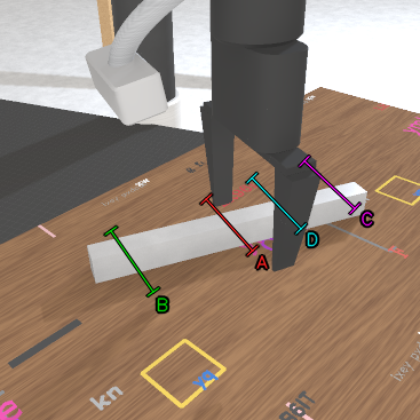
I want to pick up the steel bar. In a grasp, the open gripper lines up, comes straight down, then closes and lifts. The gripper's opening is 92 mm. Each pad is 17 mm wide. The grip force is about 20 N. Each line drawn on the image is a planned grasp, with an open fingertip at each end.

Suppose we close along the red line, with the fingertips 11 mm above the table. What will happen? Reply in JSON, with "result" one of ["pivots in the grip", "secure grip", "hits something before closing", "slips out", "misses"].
{"result": "secure grip"}
